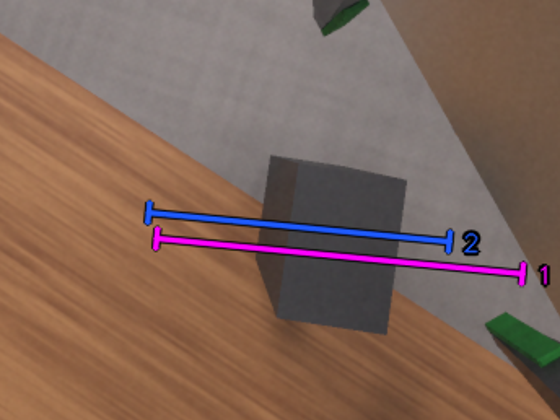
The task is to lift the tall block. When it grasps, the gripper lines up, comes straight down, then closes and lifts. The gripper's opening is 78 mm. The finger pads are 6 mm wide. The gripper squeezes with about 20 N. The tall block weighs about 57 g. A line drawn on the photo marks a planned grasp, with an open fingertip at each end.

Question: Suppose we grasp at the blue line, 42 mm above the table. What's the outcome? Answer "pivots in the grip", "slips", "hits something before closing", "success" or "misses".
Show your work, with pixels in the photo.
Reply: Open fingertips: [148, 212] and [449, 241]
Way in: clear.
The fingers overlap it by 45 mm from their tips.
Width at the pads: 22 mm
Once gripped, the pads press on it head-on.
Weight: about 57 g
Center of mass: [316, 226], 1 mm horizontally from the middle of where it's gripped
The pads can hold that.
Answer: success
